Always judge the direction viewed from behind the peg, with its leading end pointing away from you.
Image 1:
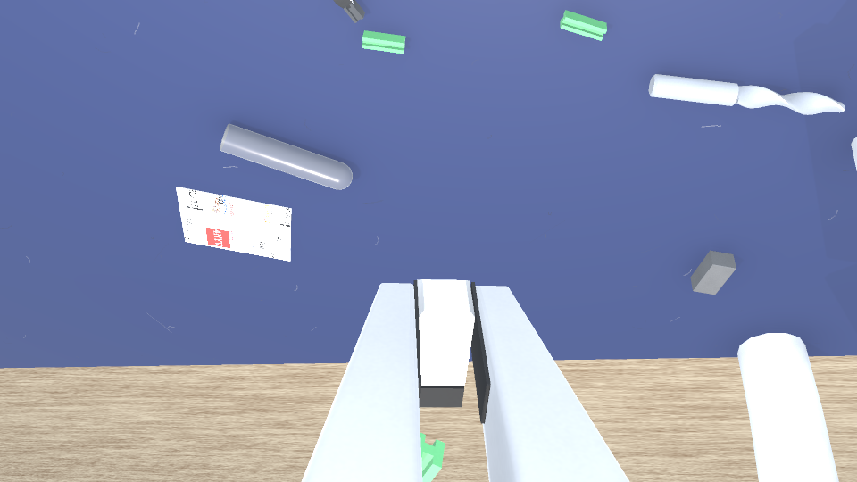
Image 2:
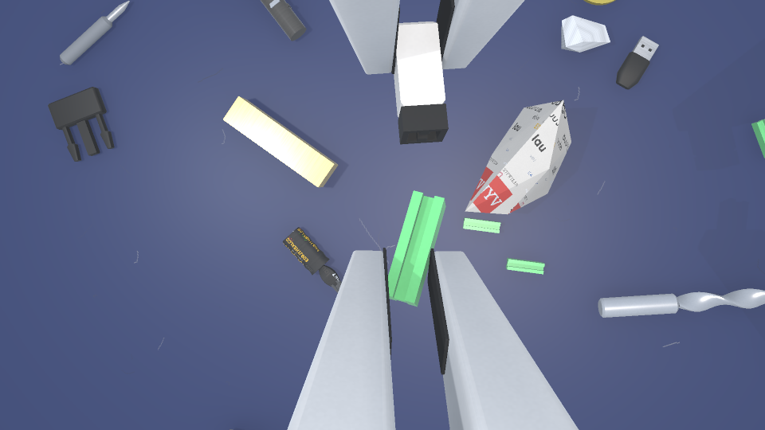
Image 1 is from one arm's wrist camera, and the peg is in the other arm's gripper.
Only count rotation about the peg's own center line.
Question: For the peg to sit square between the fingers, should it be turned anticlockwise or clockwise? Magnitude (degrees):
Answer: 11.5° clockwise
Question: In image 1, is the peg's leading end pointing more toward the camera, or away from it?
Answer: Toward
